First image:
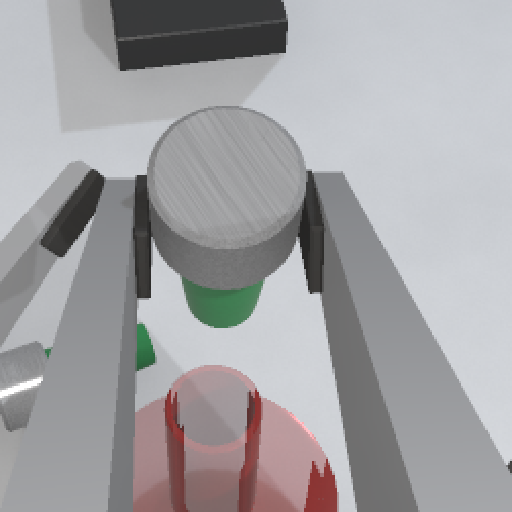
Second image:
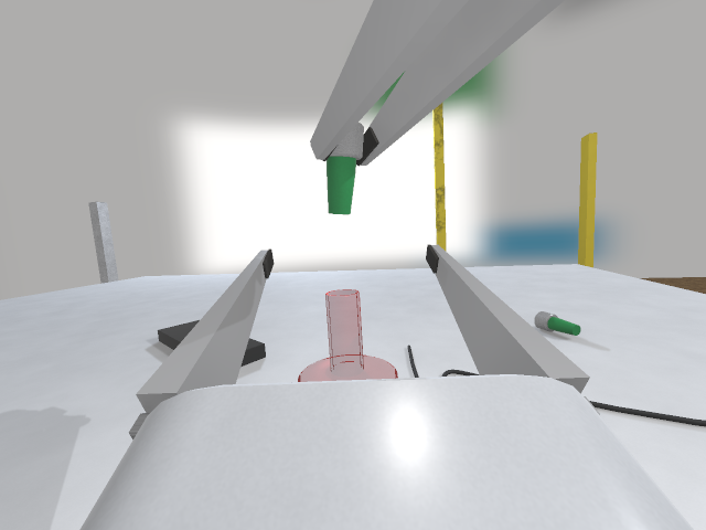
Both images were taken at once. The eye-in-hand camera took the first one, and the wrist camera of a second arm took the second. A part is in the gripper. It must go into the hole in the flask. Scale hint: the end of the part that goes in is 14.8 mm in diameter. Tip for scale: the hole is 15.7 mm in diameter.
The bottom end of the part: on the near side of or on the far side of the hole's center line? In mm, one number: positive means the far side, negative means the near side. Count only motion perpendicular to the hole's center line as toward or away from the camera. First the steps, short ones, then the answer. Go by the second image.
The second image: bottom at (339, 213), hole at (342, 292)
The first image: bottom at (221, 294), hole at (213, 407)
Let g be the gap along the axis, d the offset away from the second image's camera, and s the offset to the right in the second image
s ≈ 1.1 mm
In the second image it looks 41.2 mm out along the axis: 0.98 g + 0.19 d = 41.2
In the first image it looks 18.0 mm out along the axis: 0.43 g + 0.72 d - 0.55 s = 18.0
Solving: g = 41.9 mm, d = 0.8 mm
Answer: 0.8

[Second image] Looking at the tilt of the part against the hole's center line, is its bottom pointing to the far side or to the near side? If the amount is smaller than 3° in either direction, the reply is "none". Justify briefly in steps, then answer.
If it were straight, the part would be seen about 94° from end-on
It's seen about 87° from end-on
Its back end leans 94 - 87 = 7° to the near side, so its bottom points to the far side
Answer: Far side

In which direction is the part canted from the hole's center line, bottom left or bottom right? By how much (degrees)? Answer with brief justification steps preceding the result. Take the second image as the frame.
Bottom at (339, 213)
30 mm back along its center line: (341, 152)
If it were straight, that would be at (335, 154)
The difference has a component of 6.2 px right
At about 1.97 px/mm, that's 6.2 / 1.97 = 3.1 mm
Its back end leans asin(3.1 / 30) = 6° that way, so its bottom points left
Answer: 6° left
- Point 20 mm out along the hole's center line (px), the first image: (213, 357)
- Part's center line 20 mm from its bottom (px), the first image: (223, 244)
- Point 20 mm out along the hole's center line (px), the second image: (340, 255)
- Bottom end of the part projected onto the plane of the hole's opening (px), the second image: (344, 292)
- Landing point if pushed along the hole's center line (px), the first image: (219, 408)
